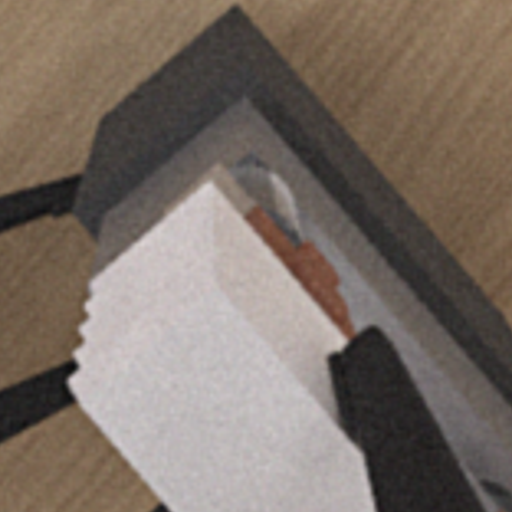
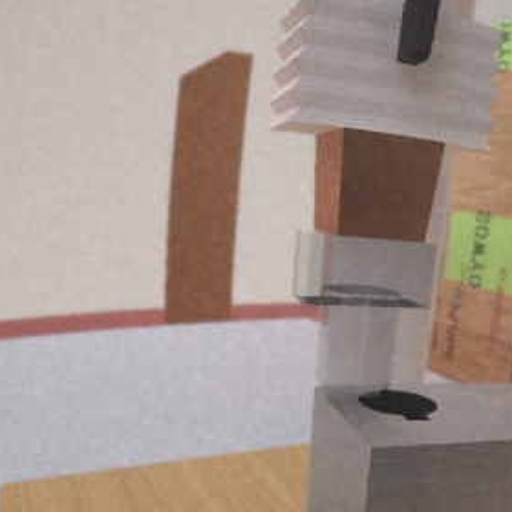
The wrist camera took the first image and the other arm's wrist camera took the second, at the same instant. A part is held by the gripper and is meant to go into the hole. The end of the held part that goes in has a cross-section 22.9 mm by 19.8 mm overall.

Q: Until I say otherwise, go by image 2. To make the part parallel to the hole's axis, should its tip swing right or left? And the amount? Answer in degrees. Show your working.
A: Tip at (353, 381)
50 mm back along its center line: (372, 189)
If it were straight, that would be at (372, 189)
The difference has a component of 0.0 px right
At about 4.05 px/mm, that's 0.0 / 4.05 = 0.0 mm
Its back end leans asin(0.0 / 50) = 0° that way
Final answer: 0 degrees

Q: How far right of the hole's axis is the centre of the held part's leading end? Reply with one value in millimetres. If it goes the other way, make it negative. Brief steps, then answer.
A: Tip at (353, 381), hole at (398, 402)
Gap along the axis ≈ 3.6 mm
Pushed straight in, it lands at (351, 394)
Its miss has a component of 46.8 px left
Scale that way ≈ 3.8 px/mm
Offset = 46.8 / 3.8 = 12.3 mm
Final answer: -12.3

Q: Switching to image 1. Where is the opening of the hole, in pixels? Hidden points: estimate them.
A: (252, 268)

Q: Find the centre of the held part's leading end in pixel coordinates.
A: (245, 213)

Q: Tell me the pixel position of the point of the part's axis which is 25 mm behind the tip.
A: (251, 262)

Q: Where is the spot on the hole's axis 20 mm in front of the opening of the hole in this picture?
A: (257, 311)

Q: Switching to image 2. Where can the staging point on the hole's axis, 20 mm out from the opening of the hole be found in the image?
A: (406, 327)

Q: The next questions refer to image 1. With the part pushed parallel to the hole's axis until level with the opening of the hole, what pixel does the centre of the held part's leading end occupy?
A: (244, 206)

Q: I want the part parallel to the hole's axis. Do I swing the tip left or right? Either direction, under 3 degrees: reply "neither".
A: neither

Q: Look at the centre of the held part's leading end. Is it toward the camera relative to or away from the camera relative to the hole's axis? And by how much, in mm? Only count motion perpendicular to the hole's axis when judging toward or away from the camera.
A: 12.6 mm toward
